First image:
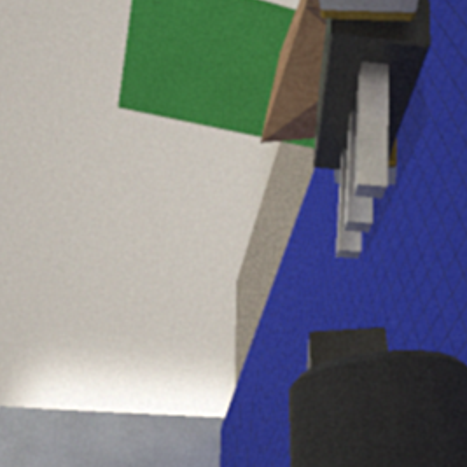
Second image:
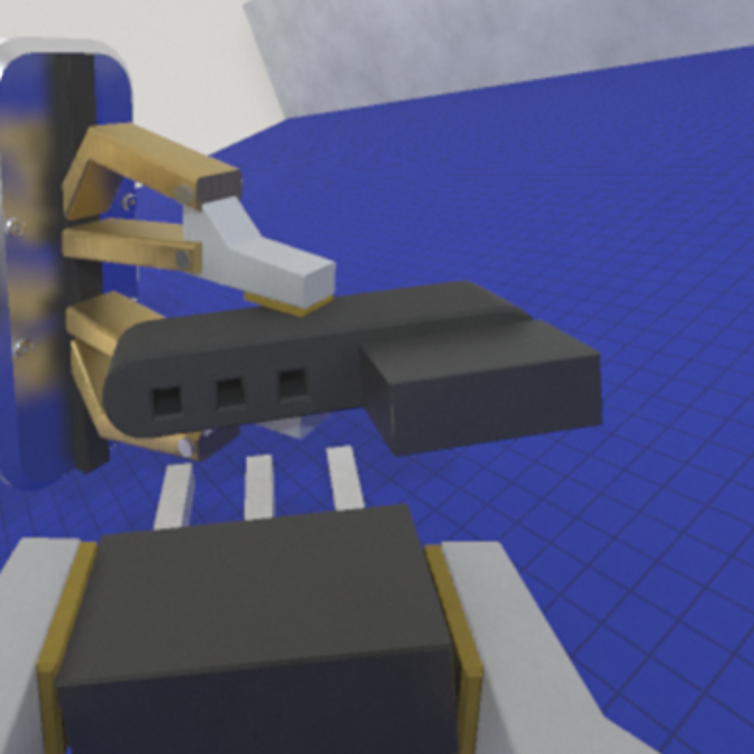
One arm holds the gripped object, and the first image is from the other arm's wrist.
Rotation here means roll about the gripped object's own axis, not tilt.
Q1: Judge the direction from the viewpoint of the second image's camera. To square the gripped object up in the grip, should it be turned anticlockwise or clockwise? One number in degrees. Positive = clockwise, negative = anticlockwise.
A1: 7.5
